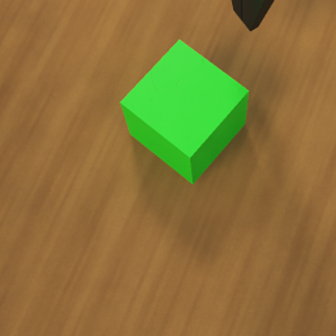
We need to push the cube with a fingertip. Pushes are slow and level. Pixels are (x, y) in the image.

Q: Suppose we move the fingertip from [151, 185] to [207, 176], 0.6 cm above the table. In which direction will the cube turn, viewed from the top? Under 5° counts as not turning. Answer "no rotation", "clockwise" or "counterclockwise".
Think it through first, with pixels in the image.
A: In the image, it goes mostly right.
The center of mass is at [186, 113]. Projected to the push's height, it's at [187, 124].
The push's line passes below the center of mass.
Pushing right, below the center of mass, turns it counterclockwise.
Answer: counterclockwise
